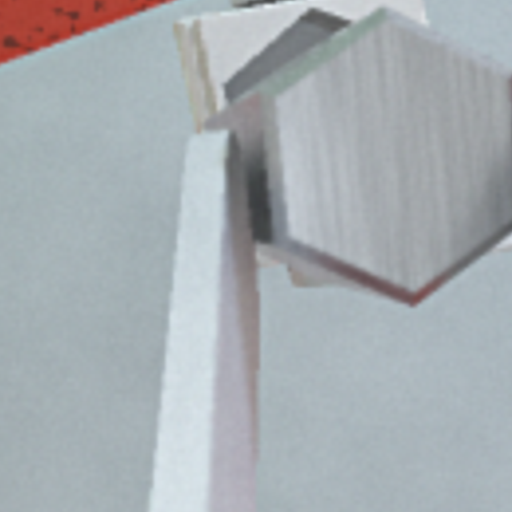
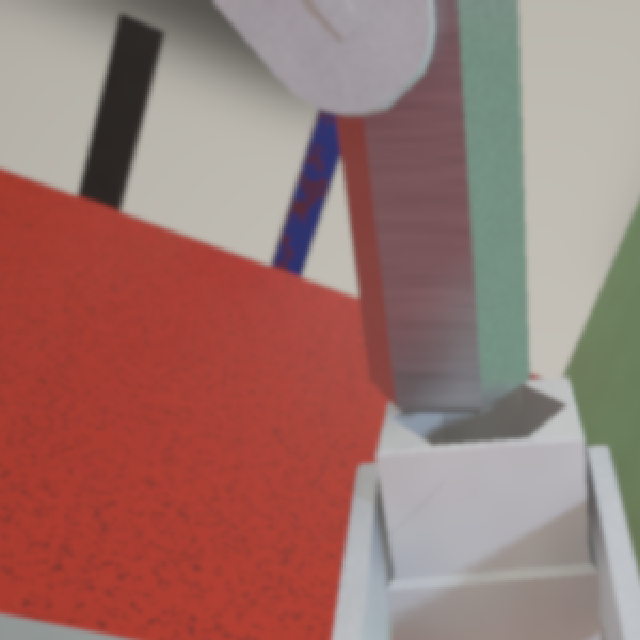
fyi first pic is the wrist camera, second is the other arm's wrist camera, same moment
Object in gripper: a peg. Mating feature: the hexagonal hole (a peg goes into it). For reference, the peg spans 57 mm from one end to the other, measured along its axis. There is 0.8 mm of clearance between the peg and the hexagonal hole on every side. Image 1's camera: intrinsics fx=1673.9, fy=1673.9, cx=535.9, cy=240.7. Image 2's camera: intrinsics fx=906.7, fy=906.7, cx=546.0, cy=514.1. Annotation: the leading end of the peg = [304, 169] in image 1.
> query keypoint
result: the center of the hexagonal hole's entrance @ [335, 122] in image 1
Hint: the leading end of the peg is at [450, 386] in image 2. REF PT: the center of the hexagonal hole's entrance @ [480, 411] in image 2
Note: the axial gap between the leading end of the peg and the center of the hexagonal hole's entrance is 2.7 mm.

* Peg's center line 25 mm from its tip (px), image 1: [339, 164]
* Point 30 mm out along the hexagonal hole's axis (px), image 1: [371, 120]
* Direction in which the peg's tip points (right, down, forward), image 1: [-0.28, -0.02, 0.96]
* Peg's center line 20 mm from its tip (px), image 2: [440, 263]
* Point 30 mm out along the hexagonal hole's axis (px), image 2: [461, 216]
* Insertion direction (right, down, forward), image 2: [0.05, 0.88, 0.47]
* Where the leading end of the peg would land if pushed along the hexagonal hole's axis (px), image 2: [451, 402]
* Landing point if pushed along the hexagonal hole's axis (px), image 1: [302, 168]
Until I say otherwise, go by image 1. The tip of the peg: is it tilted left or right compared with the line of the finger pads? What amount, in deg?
12 degrees left
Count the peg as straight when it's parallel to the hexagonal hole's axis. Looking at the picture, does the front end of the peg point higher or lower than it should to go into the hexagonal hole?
lower
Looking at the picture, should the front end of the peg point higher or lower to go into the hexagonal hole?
higher
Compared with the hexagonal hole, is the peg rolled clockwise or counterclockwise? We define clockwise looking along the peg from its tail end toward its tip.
Clockwise
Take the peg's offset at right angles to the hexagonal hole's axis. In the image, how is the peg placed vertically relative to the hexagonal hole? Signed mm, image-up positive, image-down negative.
-6 mm
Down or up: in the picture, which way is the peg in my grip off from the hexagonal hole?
down
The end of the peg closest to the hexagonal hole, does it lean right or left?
It leans left.
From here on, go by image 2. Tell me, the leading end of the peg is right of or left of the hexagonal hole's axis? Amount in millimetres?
4 mm left
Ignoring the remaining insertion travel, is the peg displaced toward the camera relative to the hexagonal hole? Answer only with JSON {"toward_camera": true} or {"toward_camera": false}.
{"toward_camera": false}
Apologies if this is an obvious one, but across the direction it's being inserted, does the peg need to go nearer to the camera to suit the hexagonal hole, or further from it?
nearer
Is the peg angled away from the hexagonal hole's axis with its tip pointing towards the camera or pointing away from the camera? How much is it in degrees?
3 degrees away
